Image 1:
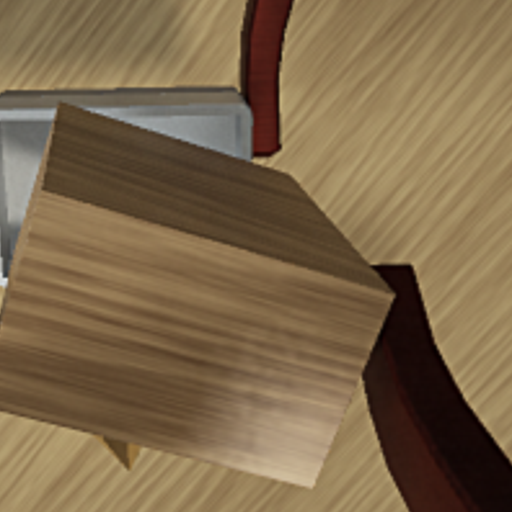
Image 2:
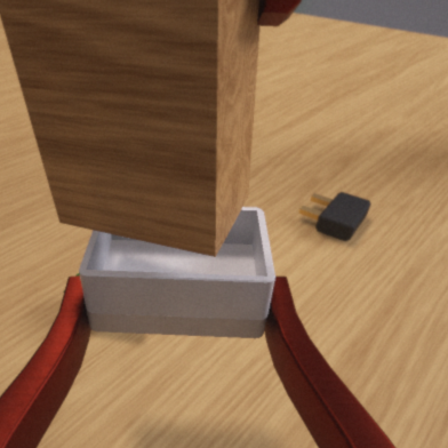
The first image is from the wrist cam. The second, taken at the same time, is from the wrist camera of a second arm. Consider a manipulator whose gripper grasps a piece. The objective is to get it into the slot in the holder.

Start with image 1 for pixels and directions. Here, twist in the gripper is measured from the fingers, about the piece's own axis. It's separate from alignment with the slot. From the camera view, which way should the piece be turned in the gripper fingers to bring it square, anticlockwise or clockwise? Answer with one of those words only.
anticlockwise
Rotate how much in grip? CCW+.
+20°
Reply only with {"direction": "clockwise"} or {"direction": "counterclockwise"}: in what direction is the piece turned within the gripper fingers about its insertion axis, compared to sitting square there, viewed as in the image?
{"direction": "clockwise"}
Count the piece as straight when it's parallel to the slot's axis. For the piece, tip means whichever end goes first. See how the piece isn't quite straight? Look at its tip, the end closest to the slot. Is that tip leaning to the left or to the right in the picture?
Left
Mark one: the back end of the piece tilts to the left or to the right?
right
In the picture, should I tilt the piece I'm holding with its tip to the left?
No
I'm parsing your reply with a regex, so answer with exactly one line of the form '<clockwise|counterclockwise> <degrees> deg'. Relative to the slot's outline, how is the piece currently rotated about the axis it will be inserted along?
clockwise 20 deg
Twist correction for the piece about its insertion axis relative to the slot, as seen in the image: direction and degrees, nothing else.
counterclockwise 20°
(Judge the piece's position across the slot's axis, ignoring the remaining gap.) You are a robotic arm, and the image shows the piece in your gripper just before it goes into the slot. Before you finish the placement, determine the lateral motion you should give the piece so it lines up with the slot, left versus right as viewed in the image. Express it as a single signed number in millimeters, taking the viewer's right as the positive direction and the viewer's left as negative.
-7.4 mm
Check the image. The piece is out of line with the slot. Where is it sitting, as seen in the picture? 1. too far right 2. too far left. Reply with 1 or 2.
1
